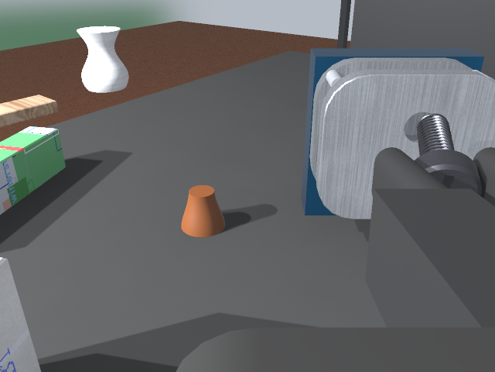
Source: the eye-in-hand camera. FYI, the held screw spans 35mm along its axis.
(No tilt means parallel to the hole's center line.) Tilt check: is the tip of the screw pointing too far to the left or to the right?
right
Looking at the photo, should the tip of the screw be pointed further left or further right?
It should be pointed further left.
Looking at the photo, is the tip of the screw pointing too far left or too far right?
It's pointing too far right.
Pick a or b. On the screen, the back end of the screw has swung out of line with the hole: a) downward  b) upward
a
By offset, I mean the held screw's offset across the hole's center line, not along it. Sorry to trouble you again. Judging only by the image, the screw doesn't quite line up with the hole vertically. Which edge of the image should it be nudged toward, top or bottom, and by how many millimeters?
Bottom, 4.2 mm
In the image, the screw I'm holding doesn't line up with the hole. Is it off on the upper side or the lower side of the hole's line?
upper
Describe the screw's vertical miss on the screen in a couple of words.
Too far up
